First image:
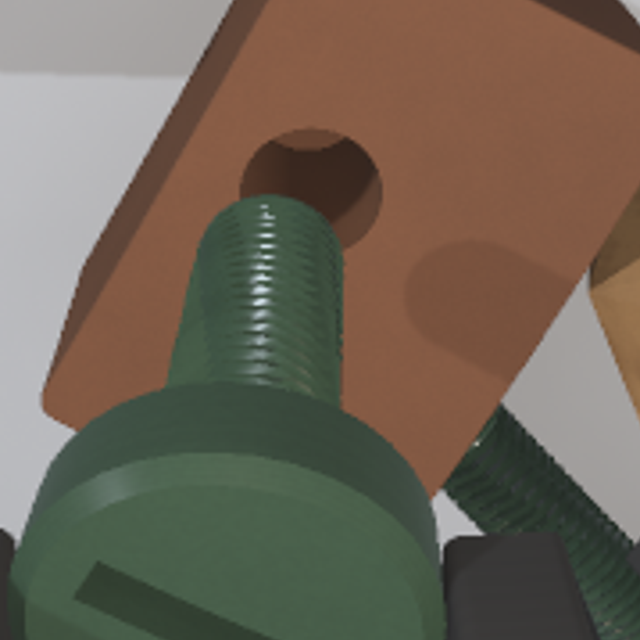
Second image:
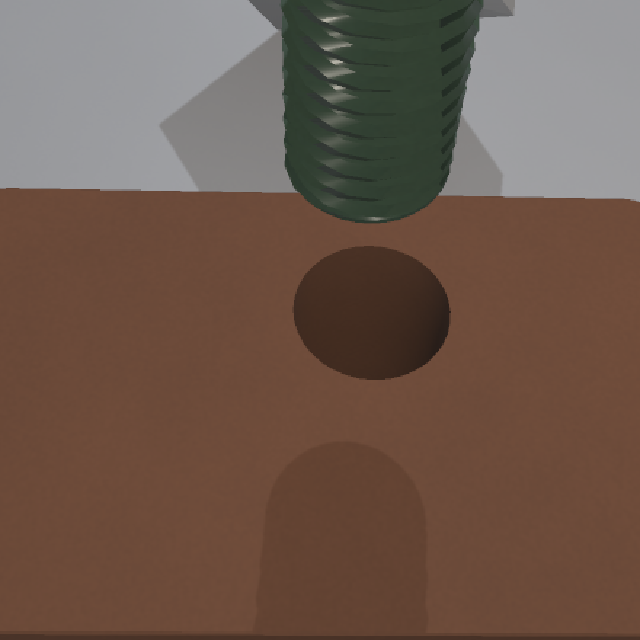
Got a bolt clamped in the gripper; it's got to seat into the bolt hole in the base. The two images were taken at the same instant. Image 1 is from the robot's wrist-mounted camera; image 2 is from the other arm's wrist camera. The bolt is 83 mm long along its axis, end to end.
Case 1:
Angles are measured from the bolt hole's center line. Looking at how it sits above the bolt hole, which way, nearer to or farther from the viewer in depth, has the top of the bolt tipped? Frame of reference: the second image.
Away from the viewer
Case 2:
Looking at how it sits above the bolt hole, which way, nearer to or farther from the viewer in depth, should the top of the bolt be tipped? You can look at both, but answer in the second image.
Toward the viewer
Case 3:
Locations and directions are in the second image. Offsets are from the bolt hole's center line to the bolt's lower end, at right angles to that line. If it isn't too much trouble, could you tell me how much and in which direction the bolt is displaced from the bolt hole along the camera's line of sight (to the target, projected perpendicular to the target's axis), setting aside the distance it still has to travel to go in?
5.0 mm away from the camera
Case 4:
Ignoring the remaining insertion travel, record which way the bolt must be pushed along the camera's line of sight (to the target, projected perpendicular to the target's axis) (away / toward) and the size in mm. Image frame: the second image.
Toward, 5.0 mm
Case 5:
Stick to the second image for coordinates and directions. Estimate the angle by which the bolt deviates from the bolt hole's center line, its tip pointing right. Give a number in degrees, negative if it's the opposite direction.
1
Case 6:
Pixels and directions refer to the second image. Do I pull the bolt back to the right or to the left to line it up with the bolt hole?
right
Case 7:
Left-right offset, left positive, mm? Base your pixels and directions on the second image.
3.0 mm
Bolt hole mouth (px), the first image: [311, 194]
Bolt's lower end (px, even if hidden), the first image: [270, 257]
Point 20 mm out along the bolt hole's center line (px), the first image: [312, 248]
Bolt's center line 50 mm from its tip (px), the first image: [246, 449]
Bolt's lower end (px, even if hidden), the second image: [367, 161]
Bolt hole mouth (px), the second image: [372, 310]
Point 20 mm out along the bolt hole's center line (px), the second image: [385, 220]
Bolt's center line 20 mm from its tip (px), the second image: [379, 25]
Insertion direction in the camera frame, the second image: [-0.04, 0.46, 0.89]
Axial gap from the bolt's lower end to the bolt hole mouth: 24.3 mm
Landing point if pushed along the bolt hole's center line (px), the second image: [354, 277]
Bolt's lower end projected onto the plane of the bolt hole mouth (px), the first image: [272, 191]
